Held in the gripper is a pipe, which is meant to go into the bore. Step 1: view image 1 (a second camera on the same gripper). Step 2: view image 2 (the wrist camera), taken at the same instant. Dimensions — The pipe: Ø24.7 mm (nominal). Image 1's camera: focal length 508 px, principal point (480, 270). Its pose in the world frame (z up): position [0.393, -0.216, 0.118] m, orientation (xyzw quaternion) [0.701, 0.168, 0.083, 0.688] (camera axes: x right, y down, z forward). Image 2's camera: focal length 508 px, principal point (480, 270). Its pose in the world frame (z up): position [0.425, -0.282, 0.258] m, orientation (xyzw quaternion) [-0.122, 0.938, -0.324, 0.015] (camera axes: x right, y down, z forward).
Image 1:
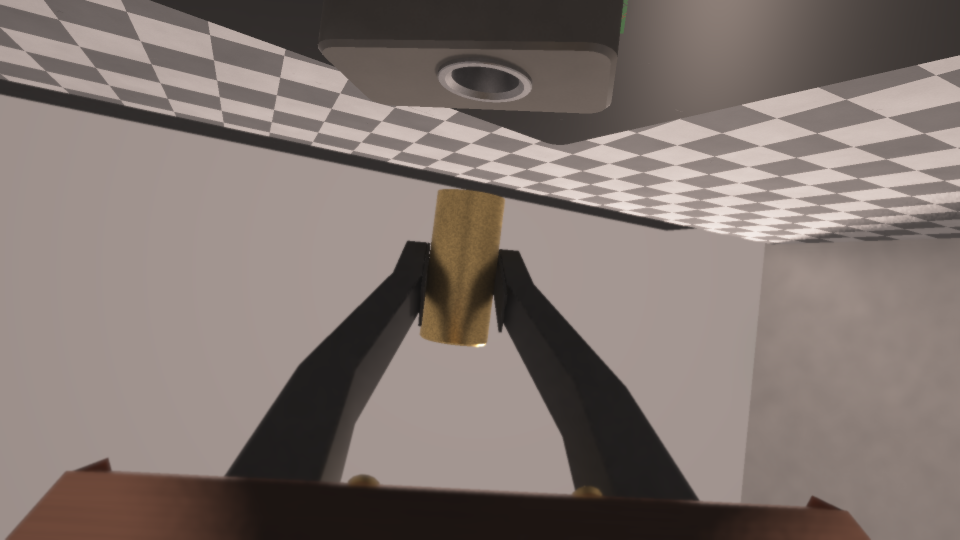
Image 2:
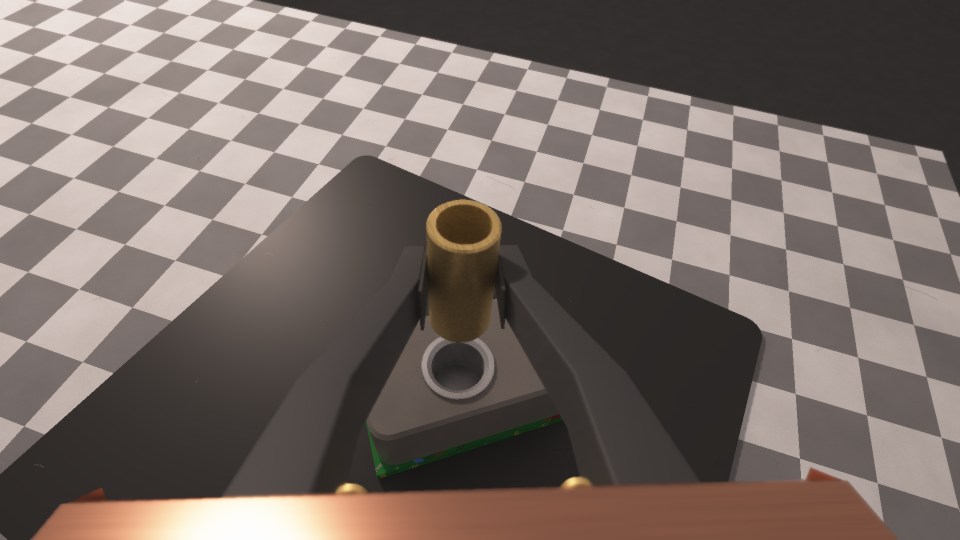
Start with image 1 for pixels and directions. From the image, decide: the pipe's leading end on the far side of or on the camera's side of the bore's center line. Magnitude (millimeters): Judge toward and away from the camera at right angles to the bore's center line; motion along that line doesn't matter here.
0.0 mm
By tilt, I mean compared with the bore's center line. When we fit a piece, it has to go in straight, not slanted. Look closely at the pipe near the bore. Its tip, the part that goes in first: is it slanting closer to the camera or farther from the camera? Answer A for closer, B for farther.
A
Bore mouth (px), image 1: (484, 84)
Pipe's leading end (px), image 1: (471, 195)
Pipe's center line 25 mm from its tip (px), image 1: (462, 264)
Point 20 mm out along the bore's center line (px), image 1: (478, 138)
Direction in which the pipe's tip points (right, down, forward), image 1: [0.13, -0.99, 0.00]
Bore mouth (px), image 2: (458, 363)
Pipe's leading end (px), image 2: (459, 316)
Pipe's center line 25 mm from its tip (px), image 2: (461, 277)
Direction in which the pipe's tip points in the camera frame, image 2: [-0.06, 0.64, 0.77]
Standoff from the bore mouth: 41.2 mm
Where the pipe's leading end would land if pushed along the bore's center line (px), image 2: (458, 363)
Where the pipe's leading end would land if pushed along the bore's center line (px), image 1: (484, 84)
